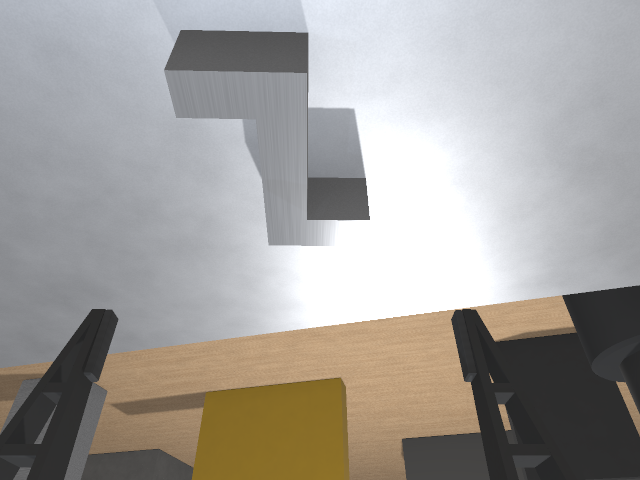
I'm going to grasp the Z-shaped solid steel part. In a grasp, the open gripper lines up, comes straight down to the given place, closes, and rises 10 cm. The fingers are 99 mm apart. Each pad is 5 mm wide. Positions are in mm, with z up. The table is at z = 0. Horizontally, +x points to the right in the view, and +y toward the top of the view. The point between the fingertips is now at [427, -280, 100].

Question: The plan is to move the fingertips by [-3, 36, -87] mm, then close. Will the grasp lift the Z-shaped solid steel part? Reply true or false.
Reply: false

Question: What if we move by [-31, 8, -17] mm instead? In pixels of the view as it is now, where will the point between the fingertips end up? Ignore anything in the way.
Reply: [185, 251]

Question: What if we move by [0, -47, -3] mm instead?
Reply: [292, 371]

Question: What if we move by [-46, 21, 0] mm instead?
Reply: [101, 272]

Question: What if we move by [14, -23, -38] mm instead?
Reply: [329, 260]

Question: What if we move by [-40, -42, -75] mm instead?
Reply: [213, 221]

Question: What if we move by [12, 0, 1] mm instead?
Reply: [325, 316]

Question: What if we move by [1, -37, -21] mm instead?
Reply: [296, 316]
